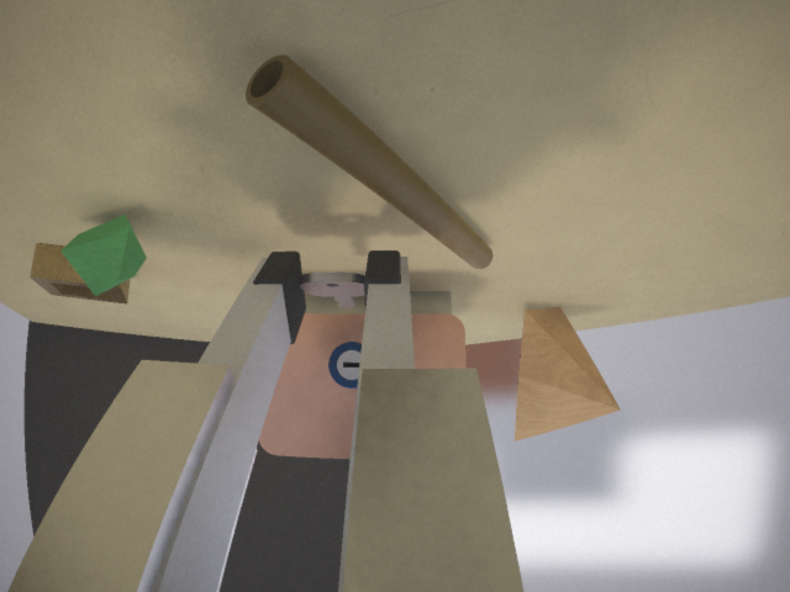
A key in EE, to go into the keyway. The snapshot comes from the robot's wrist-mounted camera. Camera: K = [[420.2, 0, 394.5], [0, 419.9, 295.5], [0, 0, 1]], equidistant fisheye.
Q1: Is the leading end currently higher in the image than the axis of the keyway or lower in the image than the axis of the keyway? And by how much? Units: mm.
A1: higher, 22 mm

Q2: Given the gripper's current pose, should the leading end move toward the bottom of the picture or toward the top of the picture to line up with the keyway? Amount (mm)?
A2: down, 22 mm
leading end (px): (347, 305)
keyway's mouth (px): (351, 365)
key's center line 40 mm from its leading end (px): (332, 280)
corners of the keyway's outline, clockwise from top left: (343, 362), (360, 362), (360, 367), (343, 367)
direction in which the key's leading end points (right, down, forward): [0.00, 0.21, 0.98]
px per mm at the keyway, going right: 2.3

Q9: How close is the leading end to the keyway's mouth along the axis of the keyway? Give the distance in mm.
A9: Unclear when looking along the axis: about 5 to 24 mm. A side view would settle it.
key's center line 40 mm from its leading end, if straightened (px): (332, 280)
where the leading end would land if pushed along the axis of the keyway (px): (352, 313)
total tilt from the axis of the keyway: 0°
